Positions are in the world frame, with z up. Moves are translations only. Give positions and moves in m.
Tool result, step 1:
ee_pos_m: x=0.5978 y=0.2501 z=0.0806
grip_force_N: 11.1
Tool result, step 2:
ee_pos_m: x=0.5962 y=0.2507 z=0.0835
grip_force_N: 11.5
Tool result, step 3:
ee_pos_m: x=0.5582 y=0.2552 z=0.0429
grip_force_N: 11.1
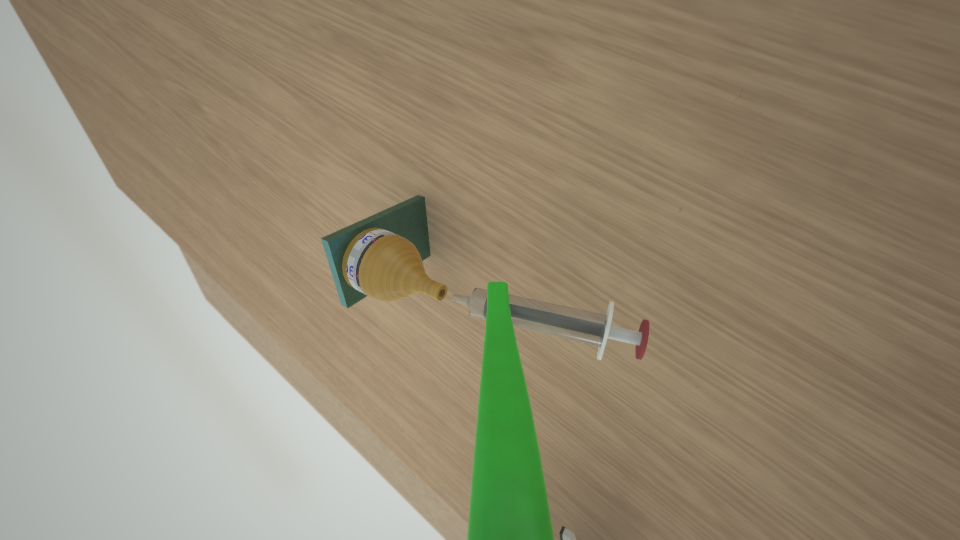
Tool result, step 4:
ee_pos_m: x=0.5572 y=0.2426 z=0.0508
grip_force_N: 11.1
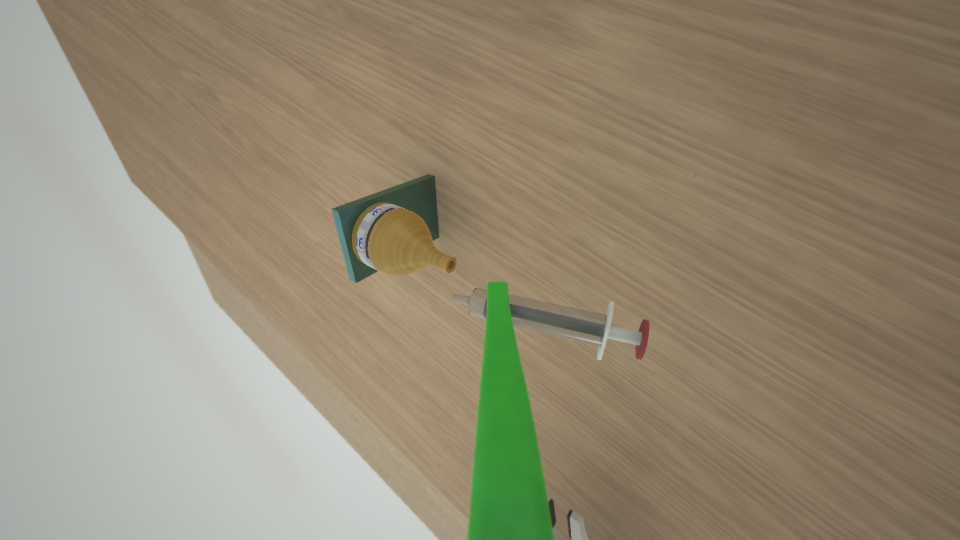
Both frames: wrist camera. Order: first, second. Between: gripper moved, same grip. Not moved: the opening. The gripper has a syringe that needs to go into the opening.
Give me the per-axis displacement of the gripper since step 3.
x=-0.0010 y=-0.0126 z=0.0079
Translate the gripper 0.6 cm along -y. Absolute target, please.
x=0.5572 y=0.2366 z=0.0508
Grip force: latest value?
11.1 N
